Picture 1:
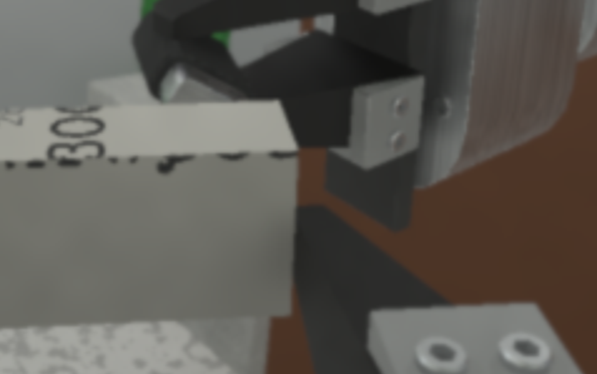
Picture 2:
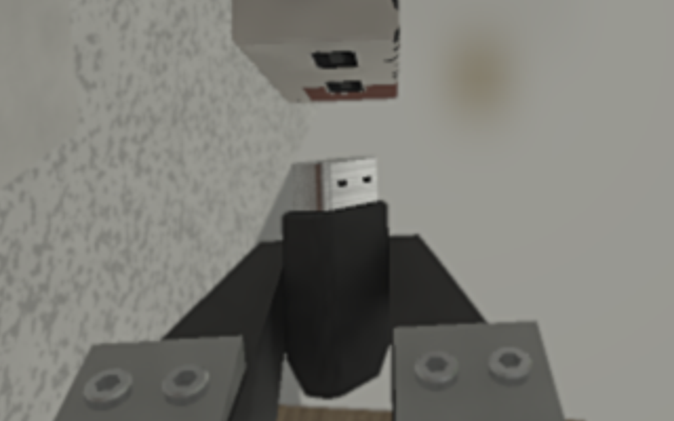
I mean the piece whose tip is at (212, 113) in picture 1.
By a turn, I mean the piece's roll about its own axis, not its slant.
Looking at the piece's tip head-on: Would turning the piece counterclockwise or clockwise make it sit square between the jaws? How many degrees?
counterclockwise, 32°

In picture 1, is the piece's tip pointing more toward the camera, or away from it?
toward

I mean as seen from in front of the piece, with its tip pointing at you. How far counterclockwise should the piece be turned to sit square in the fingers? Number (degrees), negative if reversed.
32

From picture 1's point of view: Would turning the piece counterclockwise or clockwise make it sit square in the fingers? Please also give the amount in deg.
counterclockwise, 32°

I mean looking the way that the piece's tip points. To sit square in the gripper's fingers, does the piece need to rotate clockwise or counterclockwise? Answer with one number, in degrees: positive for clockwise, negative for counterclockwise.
32
